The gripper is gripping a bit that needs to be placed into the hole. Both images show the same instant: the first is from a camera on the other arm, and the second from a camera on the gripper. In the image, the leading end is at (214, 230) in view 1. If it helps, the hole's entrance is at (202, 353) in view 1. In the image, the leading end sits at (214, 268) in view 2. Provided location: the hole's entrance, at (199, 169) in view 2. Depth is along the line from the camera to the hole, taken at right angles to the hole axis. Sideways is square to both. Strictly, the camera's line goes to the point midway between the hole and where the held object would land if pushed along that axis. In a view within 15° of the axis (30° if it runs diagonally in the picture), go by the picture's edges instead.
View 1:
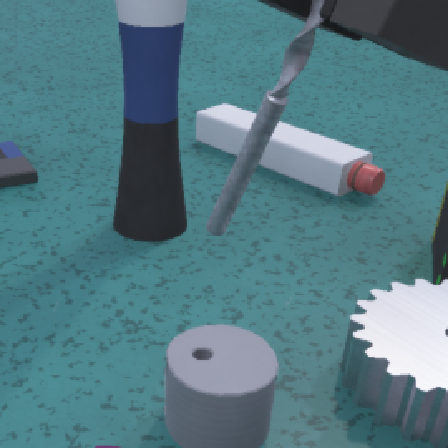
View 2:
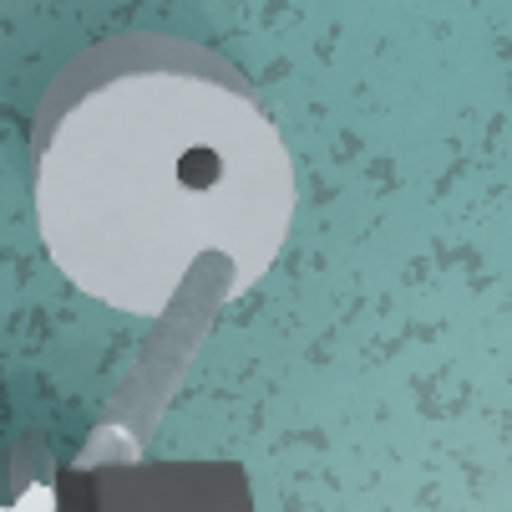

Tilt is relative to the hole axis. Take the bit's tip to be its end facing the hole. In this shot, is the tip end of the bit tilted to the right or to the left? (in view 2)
It's tilted to the right.

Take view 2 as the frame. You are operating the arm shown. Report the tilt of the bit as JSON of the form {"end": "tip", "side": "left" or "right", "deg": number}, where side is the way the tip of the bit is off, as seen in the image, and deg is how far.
{"end": "tip", "side": "right", "deg": 21}

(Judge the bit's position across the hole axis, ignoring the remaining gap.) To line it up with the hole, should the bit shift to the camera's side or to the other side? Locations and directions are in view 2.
the other side
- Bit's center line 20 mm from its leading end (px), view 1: (258, 136)
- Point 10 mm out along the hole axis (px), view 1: (205, 312)
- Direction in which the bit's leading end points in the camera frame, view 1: [-0.28, 0.60, 0.75]
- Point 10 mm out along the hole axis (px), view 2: (213, 202)
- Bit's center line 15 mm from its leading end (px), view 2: (162, 361)
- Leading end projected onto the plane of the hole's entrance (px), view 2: (175, 163)
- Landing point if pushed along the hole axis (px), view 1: (206, 359)

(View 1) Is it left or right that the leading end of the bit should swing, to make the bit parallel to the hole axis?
Right
